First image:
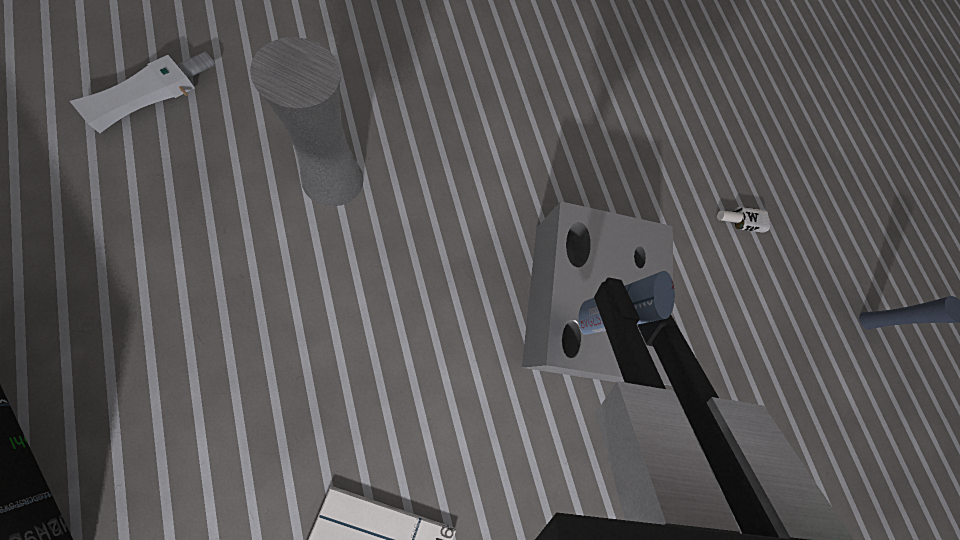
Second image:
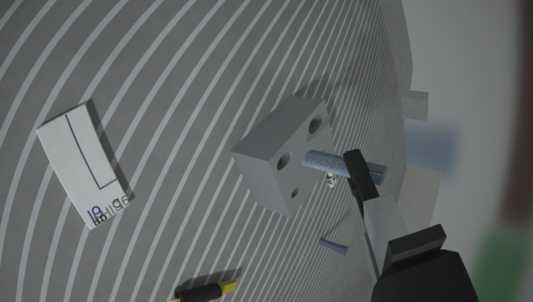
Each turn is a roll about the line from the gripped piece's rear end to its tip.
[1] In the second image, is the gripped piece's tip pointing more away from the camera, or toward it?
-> Away

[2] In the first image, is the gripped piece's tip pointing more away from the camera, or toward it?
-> Away
